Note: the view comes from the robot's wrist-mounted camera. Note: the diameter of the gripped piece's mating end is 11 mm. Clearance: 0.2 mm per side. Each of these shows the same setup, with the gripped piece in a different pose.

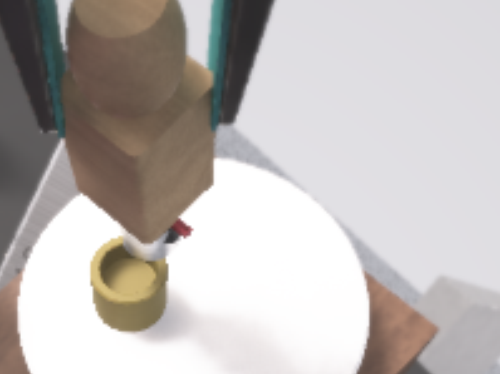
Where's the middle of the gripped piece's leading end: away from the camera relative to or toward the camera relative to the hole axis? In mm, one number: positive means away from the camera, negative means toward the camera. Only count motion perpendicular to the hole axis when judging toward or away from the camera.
0
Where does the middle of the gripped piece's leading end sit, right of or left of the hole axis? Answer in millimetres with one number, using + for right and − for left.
5

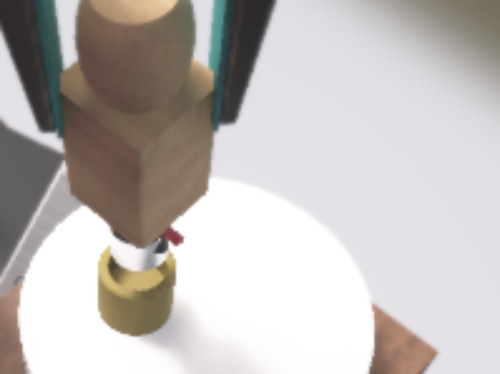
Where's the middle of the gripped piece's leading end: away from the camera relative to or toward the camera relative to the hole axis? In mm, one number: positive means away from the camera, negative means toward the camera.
-2
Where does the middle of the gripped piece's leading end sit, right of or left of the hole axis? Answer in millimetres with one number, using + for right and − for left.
0

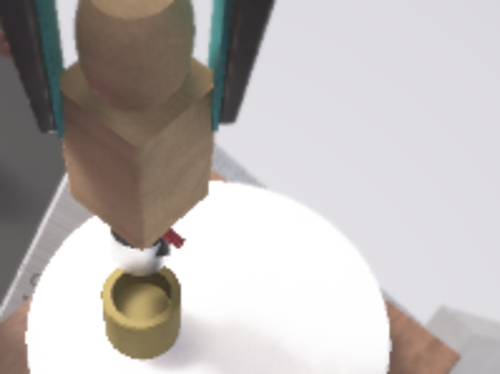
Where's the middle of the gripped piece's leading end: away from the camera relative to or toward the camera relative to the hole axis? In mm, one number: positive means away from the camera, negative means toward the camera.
4
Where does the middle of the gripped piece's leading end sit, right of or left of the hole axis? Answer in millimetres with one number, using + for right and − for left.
0

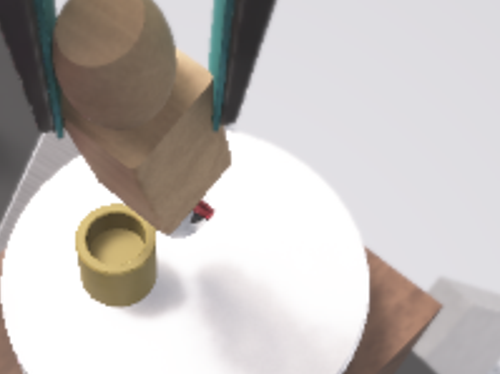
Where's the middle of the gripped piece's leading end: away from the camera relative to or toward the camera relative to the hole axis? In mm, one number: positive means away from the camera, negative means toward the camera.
3
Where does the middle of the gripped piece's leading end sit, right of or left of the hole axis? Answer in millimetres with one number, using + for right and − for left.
12

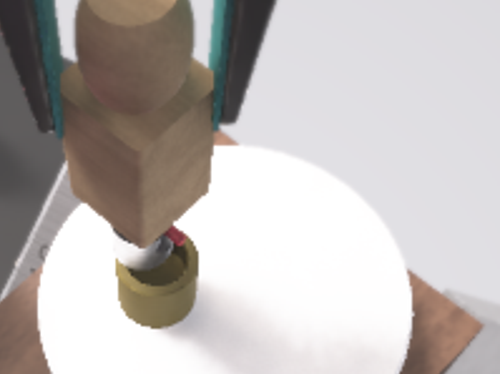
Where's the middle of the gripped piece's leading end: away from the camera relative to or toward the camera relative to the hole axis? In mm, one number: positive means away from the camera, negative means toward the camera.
1
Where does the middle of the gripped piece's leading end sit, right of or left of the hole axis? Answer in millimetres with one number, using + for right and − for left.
-3

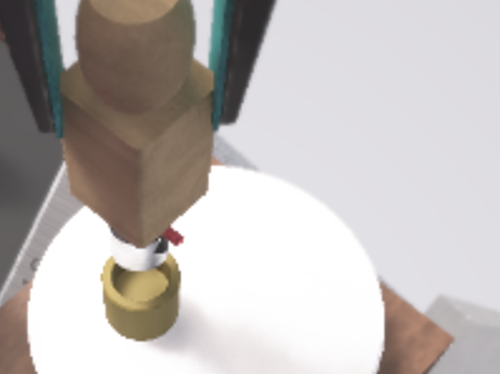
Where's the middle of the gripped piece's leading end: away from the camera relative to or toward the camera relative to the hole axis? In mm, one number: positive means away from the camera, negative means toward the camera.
0
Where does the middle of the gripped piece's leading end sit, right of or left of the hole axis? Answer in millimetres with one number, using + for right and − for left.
0

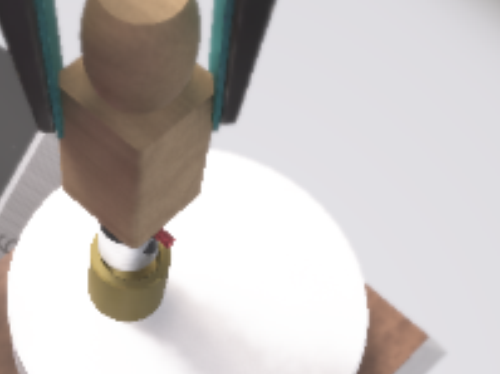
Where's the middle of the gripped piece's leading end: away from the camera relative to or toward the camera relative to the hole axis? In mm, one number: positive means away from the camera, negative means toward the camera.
-1
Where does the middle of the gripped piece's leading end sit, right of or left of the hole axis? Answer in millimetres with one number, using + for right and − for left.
-1

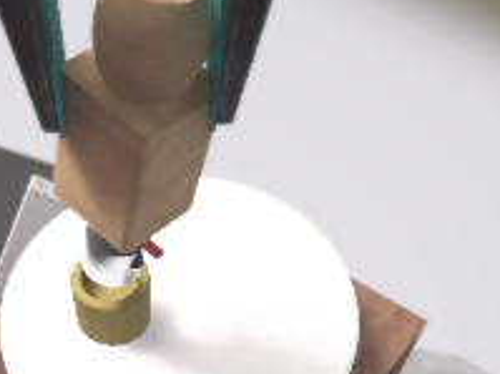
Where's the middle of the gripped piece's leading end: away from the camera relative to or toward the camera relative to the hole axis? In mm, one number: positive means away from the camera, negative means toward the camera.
-4
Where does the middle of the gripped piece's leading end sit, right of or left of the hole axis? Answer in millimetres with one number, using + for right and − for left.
1
